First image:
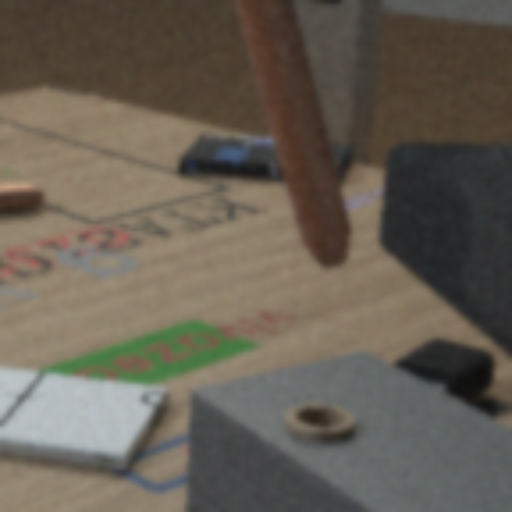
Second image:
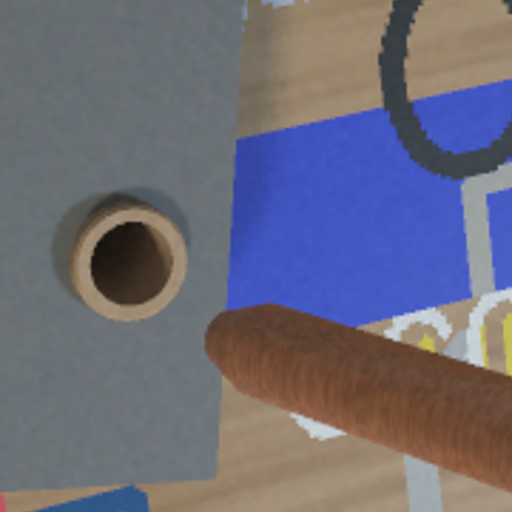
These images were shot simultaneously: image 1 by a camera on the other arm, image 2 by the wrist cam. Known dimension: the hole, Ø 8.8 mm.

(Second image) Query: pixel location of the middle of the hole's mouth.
(131, 264)
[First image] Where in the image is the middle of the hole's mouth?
(320, 417)
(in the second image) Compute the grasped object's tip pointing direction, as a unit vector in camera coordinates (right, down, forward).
[-0.63, -0.25, 0.74]
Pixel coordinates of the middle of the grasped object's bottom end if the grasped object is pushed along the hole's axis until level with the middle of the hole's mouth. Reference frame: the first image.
(320, 417)
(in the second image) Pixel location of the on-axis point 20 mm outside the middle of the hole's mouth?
(192, 312)
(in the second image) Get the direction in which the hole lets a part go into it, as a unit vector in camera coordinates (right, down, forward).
[-0.30, -0.29, 0.91]
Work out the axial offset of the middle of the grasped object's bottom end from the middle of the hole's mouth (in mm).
29 mm
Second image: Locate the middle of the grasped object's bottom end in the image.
(225, 337)
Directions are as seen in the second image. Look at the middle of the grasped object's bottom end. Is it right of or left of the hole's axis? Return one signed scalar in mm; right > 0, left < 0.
0
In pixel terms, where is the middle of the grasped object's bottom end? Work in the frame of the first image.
(333, 259)
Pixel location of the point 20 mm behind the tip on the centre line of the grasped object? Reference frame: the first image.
(305, 155)
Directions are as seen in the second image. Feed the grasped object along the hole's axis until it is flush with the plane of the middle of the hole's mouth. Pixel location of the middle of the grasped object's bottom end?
(132, 264)
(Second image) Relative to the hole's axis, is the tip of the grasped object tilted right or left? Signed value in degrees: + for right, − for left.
-21
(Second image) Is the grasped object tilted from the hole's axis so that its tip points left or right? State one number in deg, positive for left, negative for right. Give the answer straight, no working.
+21
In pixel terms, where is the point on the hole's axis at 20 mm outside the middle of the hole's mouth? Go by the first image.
(329, 309)
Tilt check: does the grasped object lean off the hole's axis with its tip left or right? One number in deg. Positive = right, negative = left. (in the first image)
+16
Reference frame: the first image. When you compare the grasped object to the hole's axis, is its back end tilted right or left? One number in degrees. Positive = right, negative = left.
-16
